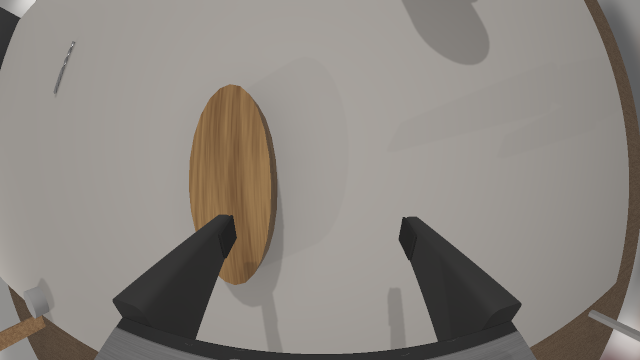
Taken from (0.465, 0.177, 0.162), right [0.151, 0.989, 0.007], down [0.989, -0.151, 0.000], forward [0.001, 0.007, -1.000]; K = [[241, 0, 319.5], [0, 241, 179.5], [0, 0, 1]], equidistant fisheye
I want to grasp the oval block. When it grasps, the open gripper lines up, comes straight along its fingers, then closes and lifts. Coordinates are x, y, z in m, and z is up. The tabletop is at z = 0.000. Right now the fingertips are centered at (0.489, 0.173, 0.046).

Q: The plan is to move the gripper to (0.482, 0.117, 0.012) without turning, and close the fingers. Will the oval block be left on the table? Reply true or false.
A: false

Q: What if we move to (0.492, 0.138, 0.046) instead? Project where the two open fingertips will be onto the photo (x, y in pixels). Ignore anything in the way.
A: (180, 237) and (333, 246)

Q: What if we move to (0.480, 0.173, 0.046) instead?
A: (232, 208) and (398, 210)

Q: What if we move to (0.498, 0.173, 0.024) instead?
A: (250, 234) and (389, 235)

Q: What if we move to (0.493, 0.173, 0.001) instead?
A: (257, 219) and (379, 220)

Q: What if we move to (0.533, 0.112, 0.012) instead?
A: (188, 282) and (299, 293)

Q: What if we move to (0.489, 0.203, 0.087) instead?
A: (279, 239) and (498, 230)
